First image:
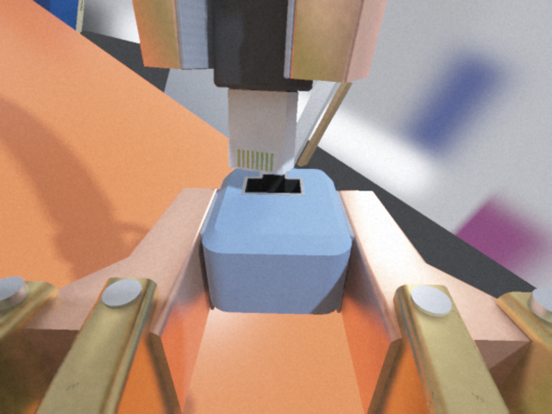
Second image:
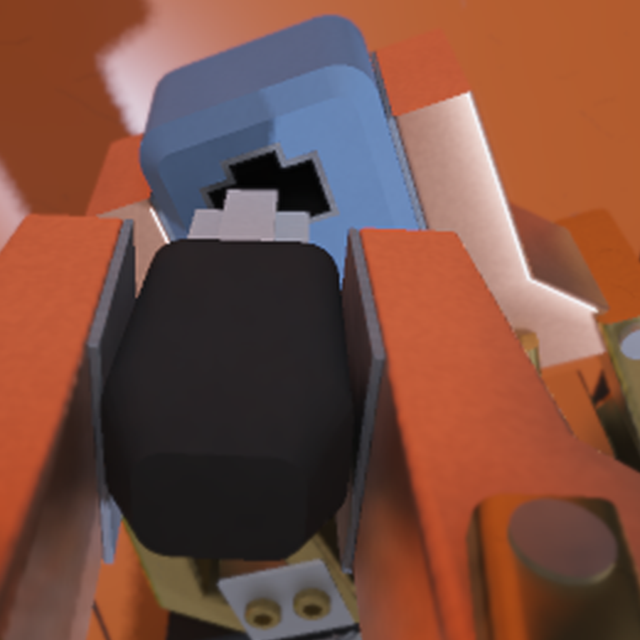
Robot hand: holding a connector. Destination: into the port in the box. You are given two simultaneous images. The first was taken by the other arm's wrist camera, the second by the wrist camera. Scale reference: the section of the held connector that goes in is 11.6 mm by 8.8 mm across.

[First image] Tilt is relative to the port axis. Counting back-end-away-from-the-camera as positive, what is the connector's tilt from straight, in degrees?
10.5 degrees
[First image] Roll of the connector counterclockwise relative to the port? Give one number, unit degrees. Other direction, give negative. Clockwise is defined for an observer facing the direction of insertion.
-21.0
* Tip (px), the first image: (261, 168)
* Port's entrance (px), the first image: (273, 185)
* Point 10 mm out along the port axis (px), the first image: (273, 140)
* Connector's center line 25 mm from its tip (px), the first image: (265, 27)
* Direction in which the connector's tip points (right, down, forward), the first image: [-0.04, 0.92, 0.38]
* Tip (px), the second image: (251, 239)
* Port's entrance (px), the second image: (269, 201)
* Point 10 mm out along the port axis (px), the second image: (270, 253)
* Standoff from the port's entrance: 5 mm
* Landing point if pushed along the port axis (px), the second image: (252, 216)
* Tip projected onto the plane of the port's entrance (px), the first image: (261, 187)
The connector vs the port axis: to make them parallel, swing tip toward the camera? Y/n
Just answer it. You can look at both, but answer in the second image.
Yes
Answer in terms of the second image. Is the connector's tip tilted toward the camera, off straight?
No.
